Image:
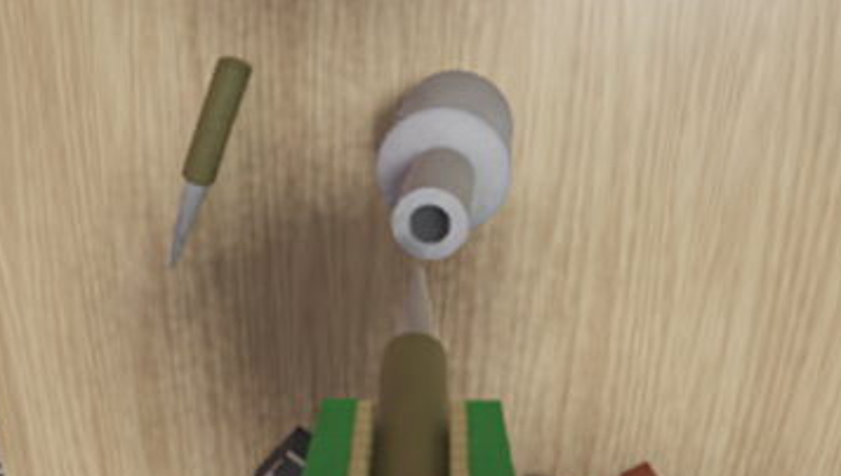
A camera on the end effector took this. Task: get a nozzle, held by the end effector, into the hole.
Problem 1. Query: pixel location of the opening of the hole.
(429, 224)

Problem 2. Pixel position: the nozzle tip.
(418, 270)

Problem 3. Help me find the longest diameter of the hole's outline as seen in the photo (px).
43

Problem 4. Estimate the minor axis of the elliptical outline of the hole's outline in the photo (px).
40

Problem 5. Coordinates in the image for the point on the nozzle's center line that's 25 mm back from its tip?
(415, 337)

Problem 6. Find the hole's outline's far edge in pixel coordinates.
(424, 243)

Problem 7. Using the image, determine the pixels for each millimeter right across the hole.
4.7

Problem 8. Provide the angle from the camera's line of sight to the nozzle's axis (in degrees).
26

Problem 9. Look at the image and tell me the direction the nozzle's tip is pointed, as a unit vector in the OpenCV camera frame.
[-0.03, -0.62, 0.79]

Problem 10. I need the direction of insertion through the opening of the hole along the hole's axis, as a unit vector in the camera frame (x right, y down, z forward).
[0.05, -0.56, 0.82]

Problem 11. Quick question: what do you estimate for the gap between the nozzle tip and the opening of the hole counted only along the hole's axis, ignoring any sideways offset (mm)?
25.6

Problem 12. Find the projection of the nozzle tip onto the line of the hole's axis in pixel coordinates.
(418, 270)

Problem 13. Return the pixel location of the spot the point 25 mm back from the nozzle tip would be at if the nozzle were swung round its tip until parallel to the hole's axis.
(404, 329)

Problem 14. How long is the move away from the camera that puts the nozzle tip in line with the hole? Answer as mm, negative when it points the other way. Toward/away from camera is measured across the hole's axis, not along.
0.0

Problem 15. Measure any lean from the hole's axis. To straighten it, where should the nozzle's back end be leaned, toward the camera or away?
It should be leaned toward the camera.

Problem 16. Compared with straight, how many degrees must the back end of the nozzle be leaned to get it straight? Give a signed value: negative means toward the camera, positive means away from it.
-2°

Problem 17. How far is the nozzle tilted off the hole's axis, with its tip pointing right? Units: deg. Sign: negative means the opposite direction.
-5

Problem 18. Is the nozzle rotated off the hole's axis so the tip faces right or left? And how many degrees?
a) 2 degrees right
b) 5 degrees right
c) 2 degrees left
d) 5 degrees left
d
